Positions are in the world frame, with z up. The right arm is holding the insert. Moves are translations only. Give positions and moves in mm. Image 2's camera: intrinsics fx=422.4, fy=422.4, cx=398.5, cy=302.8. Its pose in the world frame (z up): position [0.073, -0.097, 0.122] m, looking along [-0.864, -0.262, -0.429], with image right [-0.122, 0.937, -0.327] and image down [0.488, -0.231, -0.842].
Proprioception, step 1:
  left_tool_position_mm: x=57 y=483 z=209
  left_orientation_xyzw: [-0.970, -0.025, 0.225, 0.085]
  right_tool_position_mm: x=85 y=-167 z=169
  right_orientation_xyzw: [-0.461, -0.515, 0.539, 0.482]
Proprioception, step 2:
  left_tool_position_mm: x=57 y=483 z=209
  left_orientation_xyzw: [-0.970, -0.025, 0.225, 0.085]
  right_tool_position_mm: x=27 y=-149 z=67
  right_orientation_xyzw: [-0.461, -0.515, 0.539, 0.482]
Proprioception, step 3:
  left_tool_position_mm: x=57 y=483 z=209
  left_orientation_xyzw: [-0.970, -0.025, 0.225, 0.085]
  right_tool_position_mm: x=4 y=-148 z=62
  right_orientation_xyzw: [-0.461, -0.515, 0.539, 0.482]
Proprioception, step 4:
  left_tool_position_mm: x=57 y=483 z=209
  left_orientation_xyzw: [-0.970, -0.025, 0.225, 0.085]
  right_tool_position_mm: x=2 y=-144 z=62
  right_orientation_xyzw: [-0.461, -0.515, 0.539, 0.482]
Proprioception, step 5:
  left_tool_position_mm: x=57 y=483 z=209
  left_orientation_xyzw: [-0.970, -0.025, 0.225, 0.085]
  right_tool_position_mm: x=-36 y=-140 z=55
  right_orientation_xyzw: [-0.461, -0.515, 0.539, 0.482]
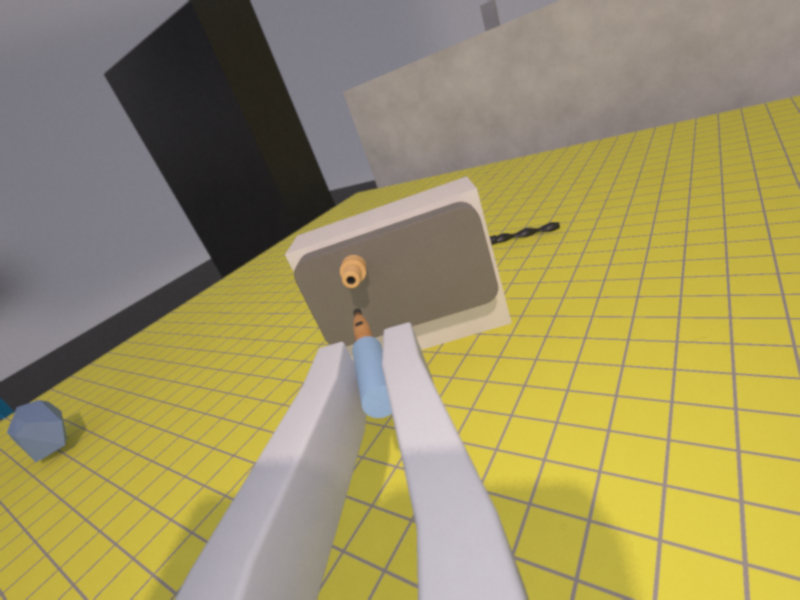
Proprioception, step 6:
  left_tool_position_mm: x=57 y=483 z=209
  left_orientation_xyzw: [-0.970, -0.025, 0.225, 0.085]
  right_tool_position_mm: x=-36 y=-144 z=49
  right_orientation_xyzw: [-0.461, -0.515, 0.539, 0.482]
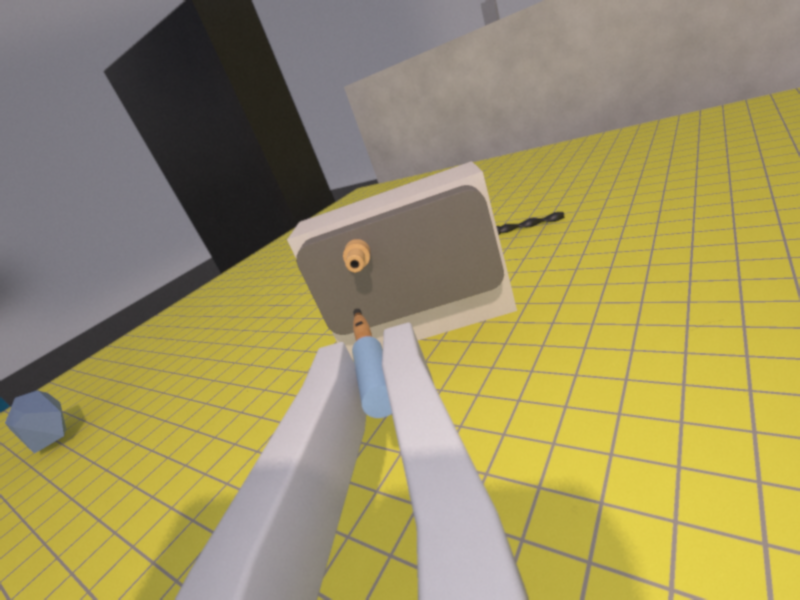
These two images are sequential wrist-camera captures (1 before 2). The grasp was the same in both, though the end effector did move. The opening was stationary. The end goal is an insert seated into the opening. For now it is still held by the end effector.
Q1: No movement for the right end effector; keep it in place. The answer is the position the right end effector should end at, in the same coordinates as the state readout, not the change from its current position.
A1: x=-36 y=-144 z=49
